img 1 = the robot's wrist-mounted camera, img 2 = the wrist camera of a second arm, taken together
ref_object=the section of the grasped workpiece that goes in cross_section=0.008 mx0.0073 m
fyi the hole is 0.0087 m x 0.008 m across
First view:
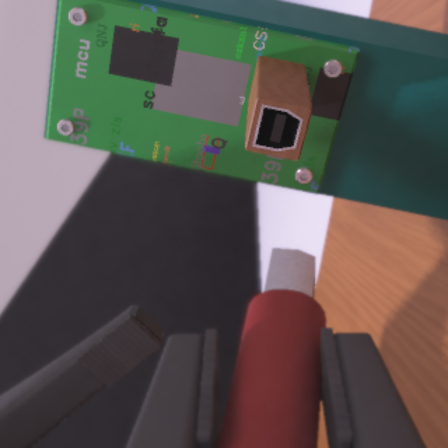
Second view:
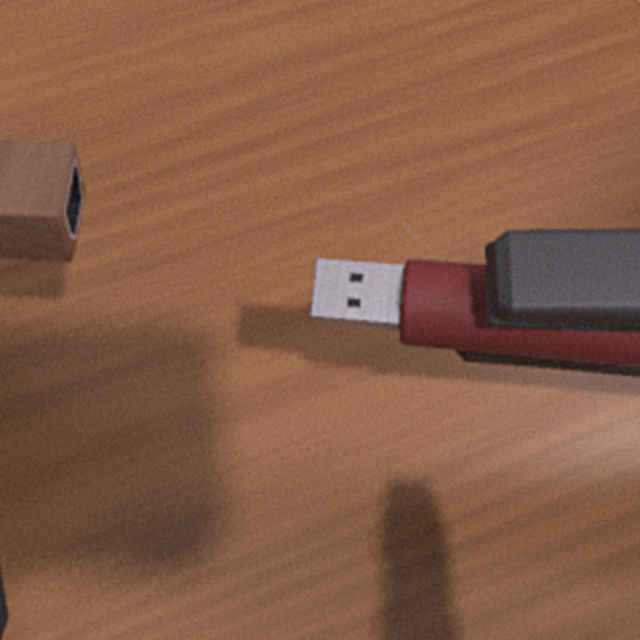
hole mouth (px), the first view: (278, 129)
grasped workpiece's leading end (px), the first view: (294, 267)
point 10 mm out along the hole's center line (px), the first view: (278, 149)
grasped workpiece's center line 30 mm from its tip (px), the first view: (272, 411)
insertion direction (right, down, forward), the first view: [0.07, -0.38, 0.92]
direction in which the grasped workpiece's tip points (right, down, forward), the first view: [0.20, -0.45, 0.87]
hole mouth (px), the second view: (74, 202)
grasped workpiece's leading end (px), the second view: (315, 294)
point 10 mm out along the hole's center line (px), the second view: (144, 206)
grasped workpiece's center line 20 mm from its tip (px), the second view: (462, 306)
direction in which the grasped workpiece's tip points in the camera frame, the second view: [-0.98, -0.07, 0.18]
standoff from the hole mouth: 34.4 mm
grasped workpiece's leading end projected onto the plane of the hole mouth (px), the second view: (67, 282)
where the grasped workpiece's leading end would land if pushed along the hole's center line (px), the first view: (288, 176)
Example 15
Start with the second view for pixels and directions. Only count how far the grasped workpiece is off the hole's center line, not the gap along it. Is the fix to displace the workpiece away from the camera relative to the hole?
Yes
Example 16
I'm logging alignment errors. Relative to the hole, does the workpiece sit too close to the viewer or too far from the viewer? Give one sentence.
It sits too close to the viewer.
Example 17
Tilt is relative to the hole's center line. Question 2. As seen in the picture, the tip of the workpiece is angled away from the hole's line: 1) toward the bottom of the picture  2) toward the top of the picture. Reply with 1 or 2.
2
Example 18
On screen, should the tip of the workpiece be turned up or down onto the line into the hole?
down
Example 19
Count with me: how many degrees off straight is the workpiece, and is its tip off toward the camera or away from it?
8 degrees, away from the camera.
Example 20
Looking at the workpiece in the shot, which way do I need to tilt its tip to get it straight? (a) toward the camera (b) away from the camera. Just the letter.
a
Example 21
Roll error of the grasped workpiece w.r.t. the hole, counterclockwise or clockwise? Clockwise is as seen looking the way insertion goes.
counterclockwise
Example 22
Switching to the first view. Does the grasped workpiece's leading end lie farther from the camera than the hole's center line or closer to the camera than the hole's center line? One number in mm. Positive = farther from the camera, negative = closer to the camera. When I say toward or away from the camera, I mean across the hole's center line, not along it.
+11.1
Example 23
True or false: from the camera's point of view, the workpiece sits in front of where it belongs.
False
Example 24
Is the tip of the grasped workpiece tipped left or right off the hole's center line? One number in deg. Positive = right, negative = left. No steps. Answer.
+7
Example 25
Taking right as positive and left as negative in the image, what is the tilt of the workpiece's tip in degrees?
7°
